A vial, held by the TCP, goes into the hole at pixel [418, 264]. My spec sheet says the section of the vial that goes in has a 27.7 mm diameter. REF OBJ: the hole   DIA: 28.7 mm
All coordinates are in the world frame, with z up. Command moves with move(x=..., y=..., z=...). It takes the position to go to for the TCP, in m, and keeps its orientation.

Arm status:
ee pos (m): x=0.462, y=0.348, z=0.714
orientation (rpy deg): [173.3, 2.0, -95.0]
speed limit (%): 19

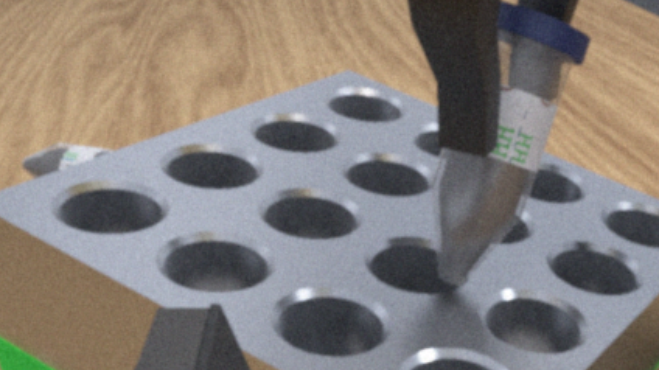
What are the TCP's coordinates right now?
x=0.462, y=0.348, z=0.714
